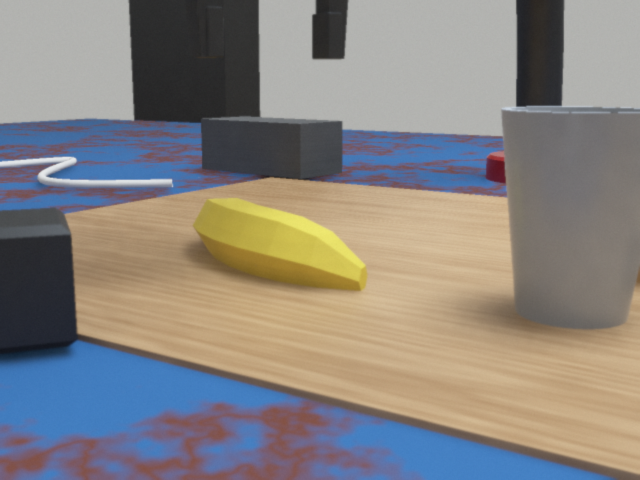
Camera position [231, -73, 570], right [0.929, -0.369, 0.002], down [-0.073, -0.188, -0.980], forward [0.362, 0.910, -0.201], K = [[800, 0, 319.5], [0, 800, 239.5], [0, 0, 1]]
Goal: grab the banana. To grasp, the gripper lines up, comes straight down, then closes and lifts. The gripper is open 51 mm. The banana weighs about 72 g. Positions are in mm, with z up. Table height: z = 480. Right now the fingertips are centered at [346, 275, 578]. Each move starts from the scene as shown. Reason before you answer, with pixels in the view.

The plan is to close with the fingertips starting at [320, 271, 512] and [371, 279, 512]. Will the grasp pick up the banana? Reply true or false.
Open fingertips: [221, 209] and [319, 200]
Their height above the table: 32 mm
Way in: clear.
Between the pads: nothing. They close 3 mm short of it.
Answer: false

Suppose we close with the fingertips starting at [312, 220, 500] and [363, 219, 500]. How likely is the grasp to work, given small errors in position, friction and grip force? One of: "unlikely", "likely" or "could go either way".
Open fingertips: [234, 260] and [355, 250]
Their height above the table: 20 mm
Way in: clear.
Between the pads: nothing. They close 13 mm to the side of it.
Answer: unlikely

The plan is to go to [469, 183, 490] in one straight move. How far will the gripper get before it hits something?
Path of the gripper's tip: [270, 58] to [620, 271]
Height above the table: 98 mm to 10 mm
After 135 mm, a finger hits the cup at [504, 108].
Answer: About 135 mm
